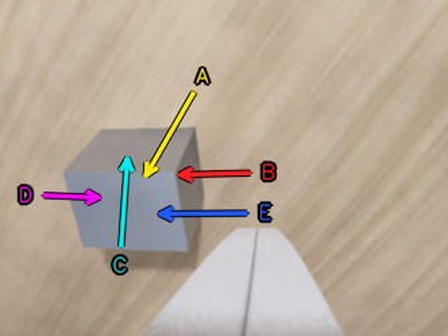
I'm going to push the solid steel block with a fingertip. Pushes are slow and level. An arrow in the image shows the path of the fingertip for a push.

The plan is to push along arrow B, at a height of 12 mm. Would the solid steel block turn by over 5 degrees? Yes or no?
No
